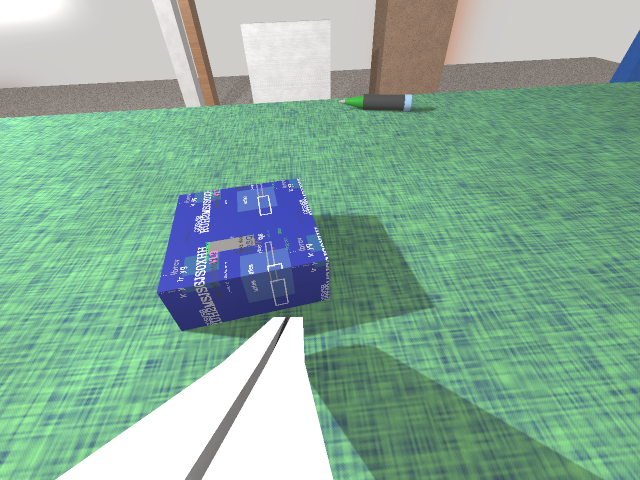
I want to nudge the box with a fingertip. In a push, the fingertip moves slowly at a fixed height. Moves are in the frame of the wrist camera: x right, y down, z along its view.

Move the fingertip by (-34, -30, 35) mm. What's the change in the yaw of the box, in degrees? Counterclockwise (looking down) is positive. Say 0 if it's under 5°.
-16

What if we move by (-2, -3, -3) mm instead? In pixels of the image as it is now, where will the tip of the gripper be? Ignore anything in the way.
(283, 328)

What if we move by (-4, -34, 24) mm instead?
(287, 253)
